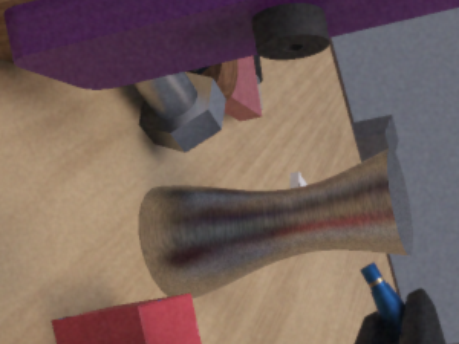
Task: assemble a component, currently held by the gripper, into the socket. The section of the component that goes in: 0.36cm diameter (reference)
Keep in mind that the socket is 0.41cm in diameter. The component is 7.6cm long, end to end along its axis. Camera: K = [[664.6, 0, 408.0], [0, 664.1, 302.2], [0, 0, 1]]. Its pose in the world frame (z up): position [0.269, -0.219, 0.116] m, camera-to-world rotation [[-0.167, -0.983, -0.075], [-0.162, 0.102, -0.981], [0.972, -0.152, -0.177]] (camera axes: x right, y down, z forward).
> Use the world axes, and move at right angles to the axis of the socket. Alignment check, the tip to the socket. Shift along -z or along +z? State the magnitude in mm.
8.0 mm -z
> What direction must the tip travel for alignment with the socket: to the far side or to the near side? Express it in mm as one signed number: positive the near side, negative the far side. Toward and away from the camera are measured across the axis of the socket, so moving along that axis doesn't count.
-4.0
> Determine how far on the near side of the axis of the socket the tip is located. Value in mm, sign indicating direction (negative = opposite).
4.0
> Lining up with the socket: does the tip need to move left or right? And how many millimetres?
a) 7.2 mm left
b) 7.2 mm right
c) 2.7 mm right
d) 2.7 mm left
a
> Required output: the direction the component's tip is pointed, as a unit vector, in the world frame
[0.94, 0.15, -0.32]
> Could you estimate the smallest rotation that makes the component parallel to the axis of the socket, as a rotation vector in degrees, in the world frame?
[0, -19, -9]
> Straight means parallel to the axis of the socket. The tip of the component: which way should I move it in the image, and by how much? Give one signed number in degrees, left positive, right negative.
-20°
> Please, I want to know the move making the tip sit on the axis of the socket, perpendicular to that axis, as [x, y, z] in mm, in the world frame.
[0.0, -2.0, -8.0]
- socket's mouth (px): (293, 48)
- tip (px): (366, 266)
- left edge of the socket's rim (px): (283, 49)
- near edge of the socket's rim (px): (292, 44)
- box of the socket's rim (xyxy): [283, 44, 303, 51]
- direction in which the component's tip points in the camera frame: [-0.49, -0.86, -0.16]
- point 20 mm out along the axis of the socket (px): (310, 142)
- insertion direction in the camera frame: [-0.17, -0.98, -0.07]
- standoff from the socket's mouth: 47.9 mm
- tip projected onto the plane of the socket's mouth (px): (326, 36)
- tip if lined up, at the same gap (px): (333, 271)
